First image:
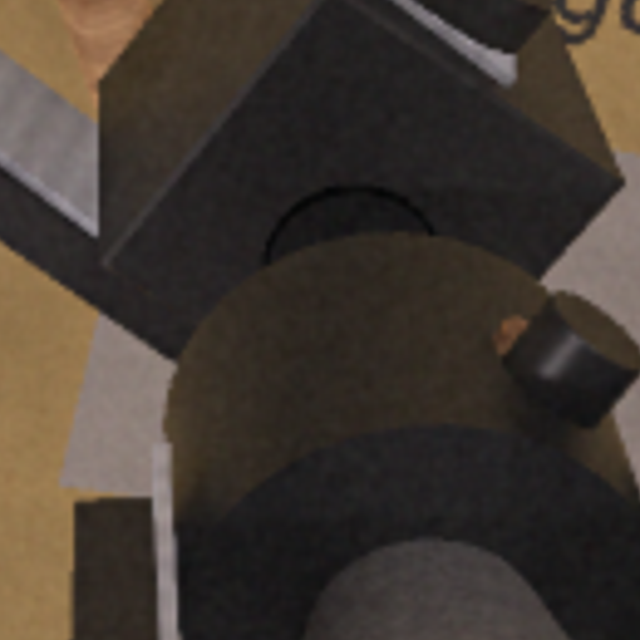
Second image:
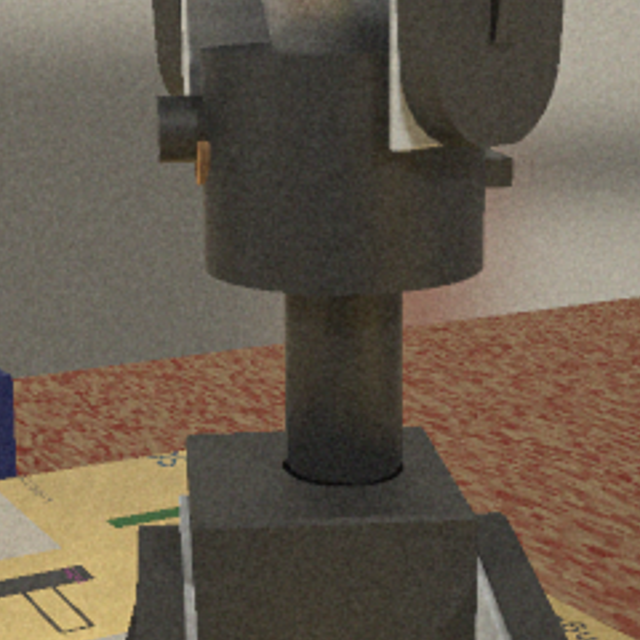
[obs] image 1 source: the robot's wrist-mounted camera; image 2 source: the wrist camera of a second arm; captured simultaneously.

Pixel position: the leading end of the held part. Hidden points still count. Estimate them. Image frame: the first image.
(351, 265)

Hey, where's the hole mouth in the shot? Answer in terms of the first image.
(351, 263)

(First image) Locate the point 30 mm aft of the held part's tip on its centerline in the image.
(405, 541)

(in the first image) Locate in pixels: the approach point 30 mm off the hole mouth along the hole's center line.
(405, 538)

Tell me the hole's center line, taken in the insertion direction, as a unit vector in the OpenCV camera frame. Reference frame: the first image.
[-0.02, -0.39, 0.92]

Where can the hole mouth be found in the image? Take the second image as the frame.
(343, 465)

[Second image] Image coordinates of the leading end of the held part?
(343, 463)

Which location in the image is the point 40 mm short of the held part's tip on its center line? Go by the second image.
(341, 26)

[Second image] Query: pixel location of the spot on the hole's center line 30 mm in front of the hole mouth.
(341, 143)

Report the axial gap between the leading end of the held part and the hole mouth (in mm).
0.1 mm

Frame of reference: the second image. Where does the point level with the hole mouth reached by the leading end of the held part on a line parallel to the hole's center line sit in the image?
(343, 464)

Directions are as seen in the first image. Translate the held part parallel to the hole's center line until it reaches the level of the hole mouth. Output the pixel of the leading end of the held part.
(351, 264)

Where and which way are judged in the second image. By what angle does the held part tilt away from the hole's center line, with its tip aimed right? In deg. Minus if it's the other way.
0

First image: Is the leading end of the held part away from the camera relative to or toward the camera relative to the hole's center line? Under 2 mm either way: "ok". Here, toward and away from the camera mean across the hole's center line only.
ok
